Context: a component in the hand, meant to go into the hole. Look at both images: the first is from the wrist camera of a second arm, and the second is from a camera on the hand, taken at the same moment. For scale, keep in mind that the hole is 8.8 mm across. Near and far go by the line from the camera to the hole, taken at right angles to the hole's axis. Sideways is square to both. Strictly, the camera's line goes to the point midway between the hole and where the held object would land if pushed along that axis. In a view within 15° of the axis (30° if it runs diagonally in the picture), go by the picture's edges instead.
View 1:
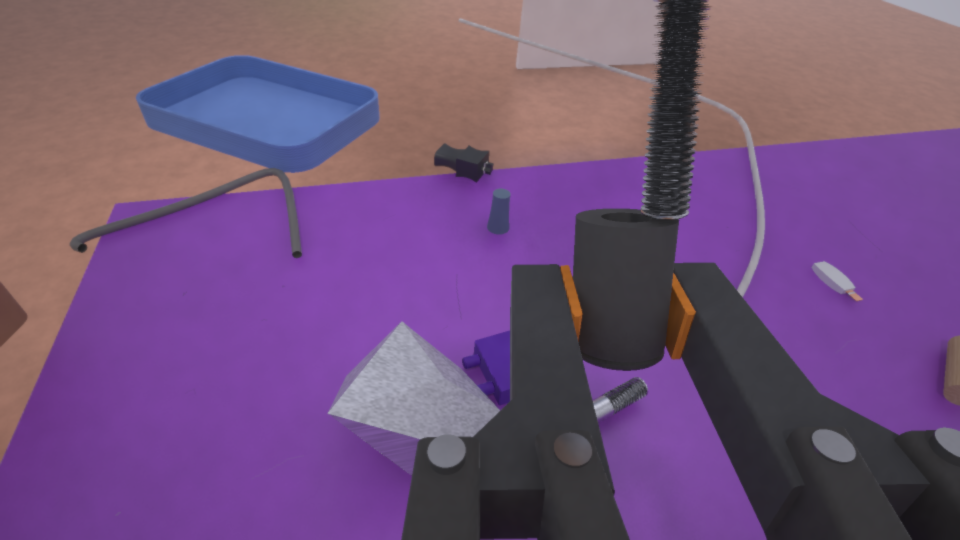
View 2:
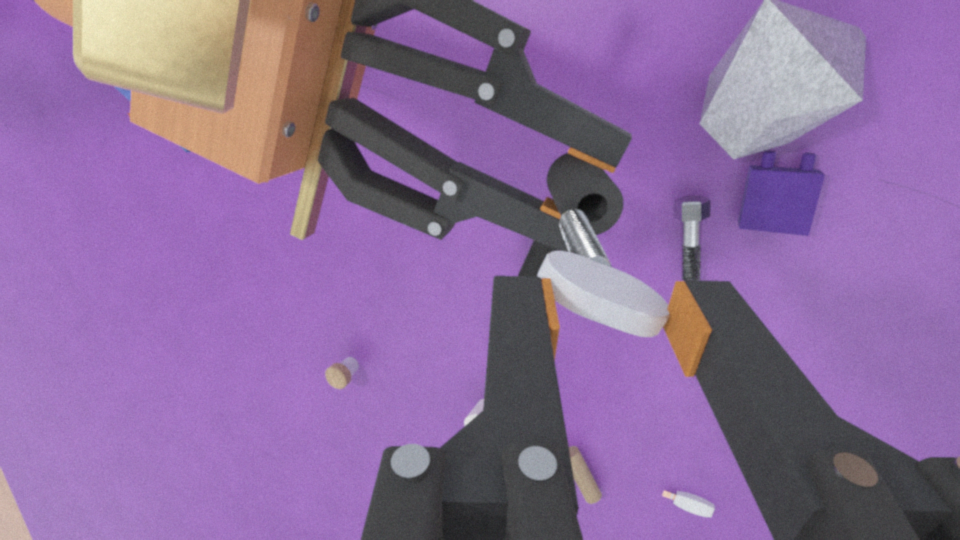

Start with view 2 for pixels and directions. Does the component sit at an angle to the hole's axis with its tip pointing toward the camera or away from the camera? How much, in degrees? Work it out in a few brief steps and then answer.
Tip at [572, 221]
50 mm back along its center line: [611, 310]
If it were straight, that would be at [625, 326]
The difference has a component of 19.7 px toward the camera
At about 4.1 px/mm, that's 19.7 / 4.1 = 4.8 mm
Its back end leans asin(4.8 / 50) = 6° that way, so its tip points away from the camera
So: away, 6 deg
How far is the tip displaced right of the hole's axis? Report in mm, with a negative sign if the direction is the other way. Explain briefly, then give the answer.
Tip at [572, 221], hole at [592, 207]
Gap along the axis ≈ 1.3 mm
Pushed straight in, it lands at [571, 219]
Its miss has a component of 23.7 px left
Scale that way ≈ 3.62 px/mm
Offset = 23.7 / 3.62 = 6.5 mm
So: -6.5
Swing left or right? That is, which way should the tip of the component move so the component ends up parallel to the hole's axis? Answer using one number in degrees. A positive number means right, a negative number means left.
-1
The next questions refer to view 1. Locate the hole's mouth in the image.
[626, 217]
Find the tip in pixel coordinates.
[664, 213]
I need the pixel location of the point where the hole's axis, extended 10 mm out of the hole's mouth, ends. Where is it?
[630, 160]
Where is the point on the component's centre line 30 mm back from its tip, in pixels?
[682, 17]
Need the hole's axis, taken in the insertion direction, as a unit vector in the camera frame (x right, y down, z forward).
[0.01, 0.95, 0.30]
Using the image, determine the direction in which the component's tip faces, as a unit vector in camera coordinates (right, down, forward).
[0.05, 0.92, 0.38]
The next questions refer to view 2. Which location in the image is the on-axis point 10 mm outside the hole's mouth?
[601, 222]
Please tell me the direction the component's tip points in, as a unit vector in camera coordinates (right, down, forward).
[0.02, -0.43, 0.90]
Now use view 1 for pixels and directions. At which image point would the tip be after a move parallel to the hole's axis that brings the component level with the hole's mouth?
[663, 221]
